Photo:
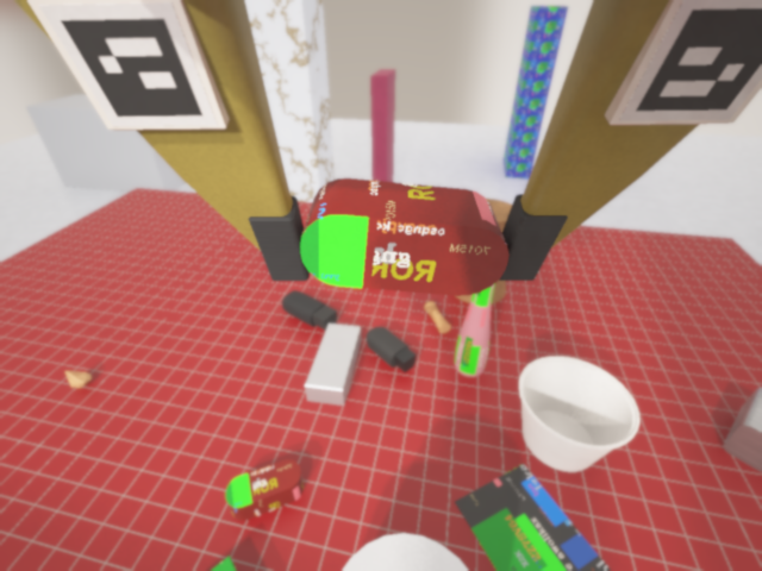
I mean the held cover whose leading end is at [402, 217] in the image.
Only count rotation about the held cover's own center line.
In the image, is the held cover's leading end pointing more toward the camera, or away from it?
away

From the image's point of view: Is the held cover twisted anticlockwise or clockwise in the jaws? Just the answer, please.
clockwise

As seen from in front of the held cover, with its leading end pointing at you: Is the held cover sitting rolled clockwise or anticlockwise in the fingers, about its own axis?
anticlockwise

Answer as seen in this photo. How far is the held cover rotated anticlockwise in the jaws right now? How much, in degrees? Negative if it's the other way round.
-6
